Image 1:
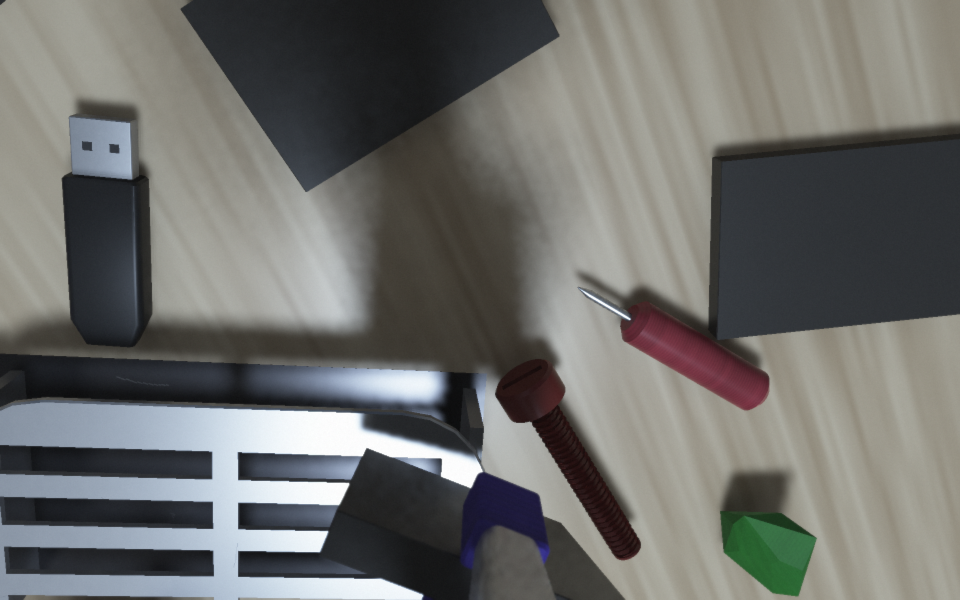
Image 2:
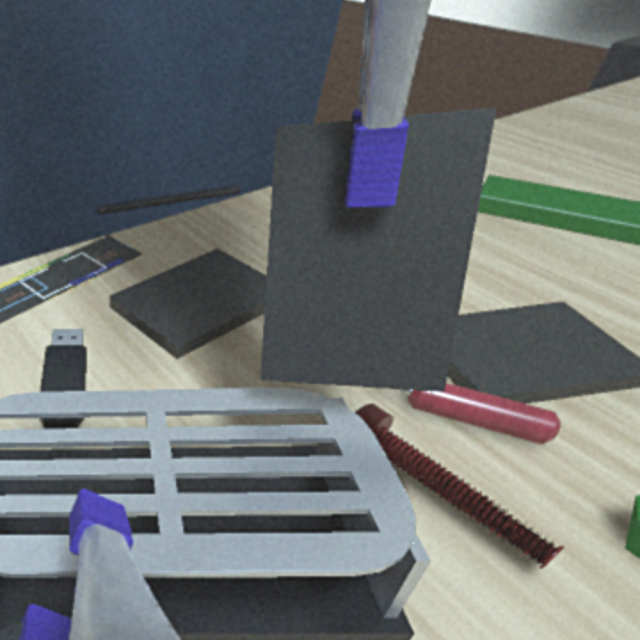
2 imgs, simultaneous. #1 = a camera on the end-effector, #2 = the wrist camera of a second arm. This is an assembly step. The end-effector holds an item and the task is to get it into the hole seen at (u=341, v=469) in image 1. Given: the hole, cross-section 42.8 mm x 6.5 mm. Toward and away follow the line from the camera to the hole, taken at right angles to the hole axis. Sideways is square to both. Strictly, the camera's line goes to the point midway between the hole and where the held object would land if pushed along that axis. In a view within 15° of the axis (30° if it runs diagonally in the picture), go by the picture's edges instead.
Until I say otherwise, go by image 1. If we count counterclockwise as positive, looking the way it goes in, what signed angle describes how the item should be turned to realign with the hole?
19°
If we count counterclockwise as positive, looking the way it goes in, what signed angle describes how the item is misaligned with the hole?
-19°
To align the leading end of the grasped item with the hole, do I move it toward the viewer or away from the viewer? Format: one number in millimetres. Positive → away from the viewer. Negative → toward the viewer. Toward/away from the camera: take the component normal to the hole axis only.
-1
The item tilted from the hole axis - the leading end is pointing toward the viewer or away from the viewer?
away
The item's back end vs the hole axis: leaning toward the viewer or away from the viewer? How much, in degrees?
toward, 19°
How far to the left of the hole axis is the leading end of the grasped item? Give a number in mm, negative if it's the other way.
-24
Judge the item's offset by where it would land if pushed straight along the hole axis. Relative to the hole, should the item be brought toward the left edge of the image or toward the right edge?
It should be brought toward the left edge.
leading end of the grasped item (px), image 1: [458, 499]
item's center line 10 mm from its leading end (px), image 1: [461, 509]
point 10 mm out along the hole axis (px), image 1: [337, 492]
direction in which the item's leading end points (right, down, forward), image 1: [-0.08, 0.06, 0.99]
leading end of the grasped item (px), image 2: [346, 382]
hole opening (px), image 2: [244, 417]
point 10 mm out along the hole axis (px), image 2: [250, 389]
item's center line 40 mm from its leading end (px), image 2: [365, 221]
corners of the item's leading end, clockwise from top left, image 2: [261, 373], [439, 384], [444, 392], [260, 380]
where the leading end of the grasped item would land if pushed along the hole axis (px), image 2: [335, 415]
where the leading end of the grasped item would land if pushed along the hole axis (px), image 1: [455, 472]
